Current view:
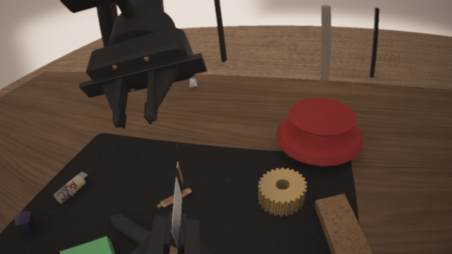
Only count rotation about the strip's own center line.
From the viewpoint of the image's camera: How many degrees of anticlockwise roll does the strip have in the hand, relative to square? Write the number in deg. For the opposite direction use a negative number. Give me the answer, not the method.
+15
